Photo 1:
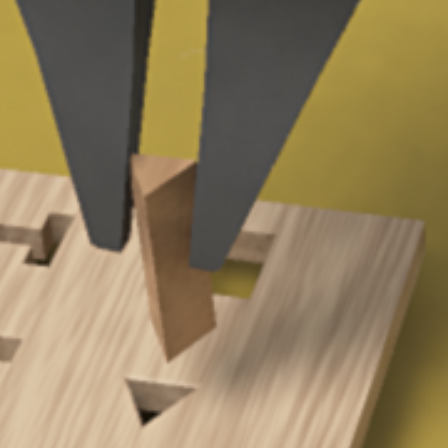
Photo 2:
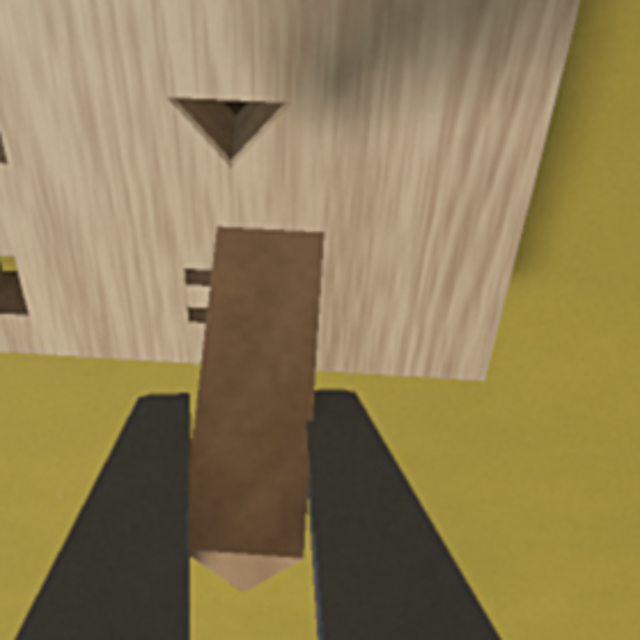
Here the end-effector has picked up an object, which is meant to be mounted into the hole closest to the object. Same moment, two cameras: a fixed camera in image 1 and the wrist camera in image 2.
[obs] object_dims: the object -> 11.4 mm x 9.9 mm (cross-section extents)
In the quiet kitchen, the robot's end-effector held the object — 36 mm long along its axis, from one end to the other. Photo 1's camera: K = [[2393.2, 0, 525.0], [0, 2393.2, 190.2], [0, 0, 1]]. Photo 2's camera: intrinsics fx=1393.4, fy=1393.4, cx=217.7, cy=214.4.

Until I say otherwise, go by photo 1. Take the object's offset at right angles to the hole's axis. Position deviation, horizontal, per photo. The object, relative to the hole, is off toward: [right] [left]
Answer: Right

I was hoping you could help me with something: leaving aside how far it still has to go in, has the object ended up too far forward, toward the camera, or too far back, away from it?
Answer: forward
